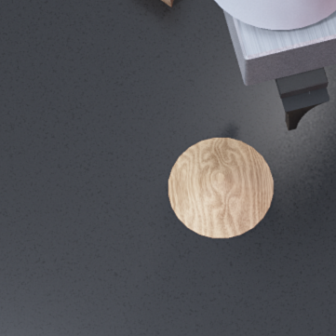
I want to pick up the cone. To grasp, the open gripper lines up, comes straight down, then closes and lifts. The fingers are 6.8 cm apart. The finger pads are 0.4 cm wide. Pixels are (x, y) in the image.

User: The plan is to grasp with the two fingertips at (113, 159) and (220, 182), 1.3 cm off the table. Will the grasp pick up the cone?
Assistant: No
